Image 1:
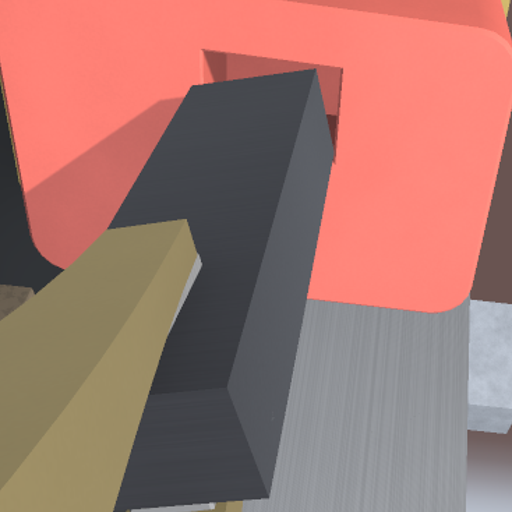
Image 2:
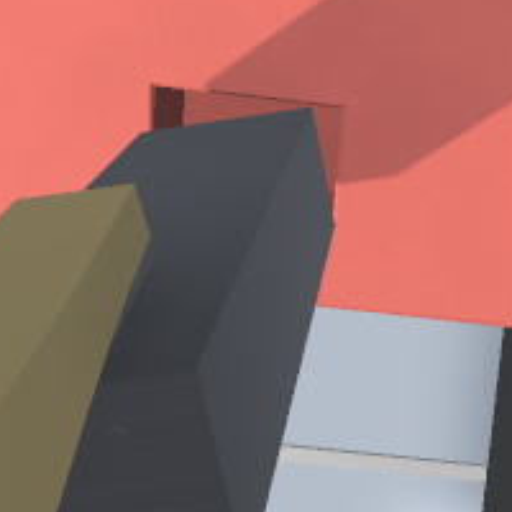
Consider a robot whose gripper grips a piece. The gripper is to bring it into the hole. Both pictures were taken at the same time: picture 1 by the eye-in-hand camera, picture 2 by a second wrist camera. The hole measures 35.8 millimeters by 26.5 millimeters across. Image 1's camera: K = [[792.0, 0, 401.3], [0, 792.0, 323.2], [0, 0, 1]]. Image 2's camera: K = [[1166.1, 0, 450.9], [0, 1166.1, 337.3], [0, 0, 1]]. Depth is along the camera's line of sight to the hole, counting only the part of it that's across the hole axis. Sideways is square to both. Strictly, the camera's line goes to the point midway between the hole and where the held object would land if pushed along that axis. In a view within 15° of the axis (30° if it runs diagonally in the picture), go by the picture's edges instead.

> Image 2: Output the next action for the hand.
Roll the piece 15.6° clockwise, as seen from its rear end. Then push it straight in.

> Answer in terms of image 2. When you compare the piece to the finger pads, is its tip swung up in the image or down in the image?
down

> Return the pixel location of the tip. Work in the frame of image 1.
[264, 119]

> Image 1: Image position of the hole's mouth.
[270, 109]

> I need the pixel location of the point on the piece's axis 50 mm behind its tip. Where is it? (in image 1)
[228, 219]

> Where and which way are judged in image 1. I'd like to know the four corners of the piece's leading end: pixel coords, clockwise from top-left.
[191, 85], [316, 68], [334, 152], [217, 167]

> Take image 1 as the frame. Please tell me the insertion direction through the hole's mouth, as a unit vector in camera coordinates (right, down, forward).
[0.02, -0.61, 0.79]

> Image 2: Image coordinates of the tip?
[239, 179]

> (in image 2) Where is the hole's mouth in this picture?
[244, 165]

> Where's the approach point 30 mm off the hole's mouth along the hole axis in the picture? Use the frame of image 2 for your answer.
[220, 211]

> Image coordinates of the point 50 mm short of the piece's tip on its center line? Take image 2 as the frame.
[189, 268]

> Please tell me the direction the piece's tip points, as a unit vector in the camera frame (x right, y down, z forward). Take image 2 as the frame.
[-0.02, -0.39, 0.92]

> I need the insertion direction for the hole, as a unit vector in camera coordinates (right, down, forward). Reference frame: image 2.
[-0.02, -0.40, 0.92]

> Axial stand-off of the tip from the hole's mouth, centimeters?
0.8 cm

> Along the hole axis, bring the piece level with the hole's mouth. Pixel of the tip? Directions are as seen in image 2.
[245, 168]

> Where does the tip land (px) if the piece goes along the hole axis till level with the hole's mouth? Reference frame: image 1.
[269, 107]

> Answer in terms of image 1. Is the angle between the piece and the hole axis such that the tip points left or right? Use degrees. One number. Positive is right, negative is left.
-0.4

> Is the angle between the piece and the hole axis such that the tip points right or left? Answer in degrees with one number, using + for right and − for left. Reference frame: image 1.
-0.4
